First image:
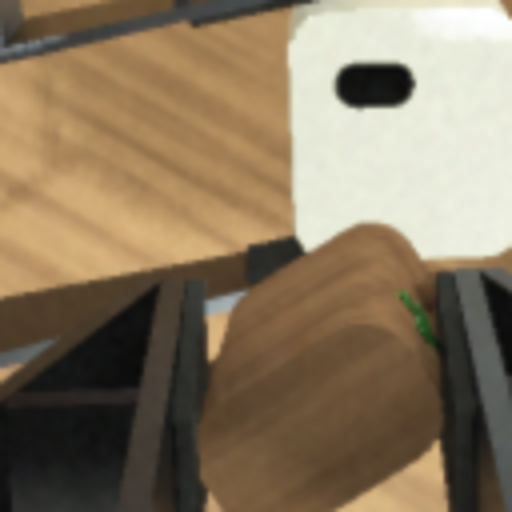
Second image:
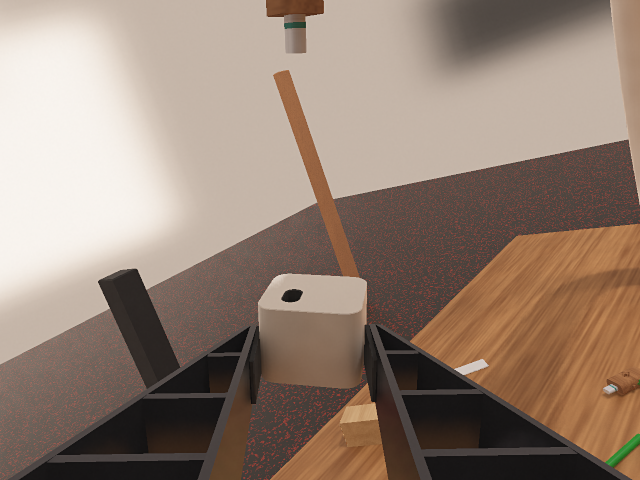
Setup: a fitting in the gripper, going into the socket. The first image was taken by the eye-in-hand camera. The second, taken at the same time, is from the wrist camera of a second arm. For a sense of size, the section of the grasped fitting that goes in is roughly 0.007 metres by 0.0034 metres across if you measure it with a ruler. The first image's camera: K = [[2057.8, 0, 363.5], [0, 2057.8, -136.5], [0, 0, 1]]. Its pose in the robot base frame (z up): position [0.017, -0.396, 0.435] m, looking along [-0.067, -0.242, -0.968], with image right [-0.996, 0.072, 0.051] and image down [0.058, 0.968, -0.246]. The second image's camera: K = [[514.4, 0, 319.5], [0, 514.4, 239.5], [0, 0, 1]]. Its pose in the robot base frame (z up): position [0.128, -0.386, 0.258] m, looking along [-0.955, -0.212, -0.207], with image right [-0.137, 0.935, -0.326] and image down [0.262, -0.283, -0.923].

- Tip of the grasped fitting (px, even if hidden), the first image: (337, 283)
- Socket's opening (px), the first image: (374, 85)
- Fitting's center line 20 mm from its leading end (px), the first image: (325, 369)
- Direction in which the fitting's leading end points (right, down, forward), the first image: [0.02, -0.08, 1.00]
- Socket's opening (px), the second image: (292, 295)
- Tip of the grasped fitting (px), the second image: (295, 53)
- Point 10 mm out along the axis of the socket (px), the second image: (291, 259)
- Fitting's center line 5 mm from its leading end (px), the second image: (295, 28)
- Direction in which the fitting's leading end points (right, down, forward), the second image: [0.02, 0.93, 0.35]
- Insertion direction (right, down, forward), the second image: [0.01, 0.95, 0.30]
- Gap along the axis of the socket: 60 mm
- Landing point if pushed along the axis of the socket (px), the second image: (301, 304)
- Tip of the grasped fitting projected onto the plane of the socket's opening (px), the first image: (327, 119)
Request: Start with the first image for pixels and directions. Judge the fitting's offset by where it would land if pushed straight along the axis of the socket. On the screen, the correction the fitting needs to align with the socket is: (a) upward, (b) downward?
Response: (a) upward
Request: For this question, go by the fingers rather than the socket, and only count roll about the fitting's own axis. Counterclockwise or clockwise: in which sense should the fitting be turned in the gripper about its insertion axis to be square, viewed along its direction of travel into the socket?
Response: Clockwise
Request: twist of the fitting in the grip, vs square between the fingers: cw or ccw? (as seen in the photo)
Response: ccw
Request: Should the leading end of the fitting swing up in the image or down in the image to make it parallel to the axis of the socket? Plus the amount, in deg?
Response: 0°
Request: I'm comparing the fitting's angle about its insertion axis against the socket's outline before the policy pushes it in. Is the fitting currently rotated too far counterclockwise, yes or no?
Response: Yes.
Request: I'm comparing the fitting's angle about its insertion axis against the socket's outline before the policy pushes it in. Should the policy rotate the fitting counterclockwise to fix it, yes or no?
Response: No.
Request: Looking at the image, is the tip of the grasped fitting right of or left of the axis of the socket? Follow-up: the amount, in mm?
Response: 5 mm left
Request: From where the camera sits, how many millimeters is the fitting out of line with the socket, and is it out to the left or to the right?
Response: 5 mm, to the left
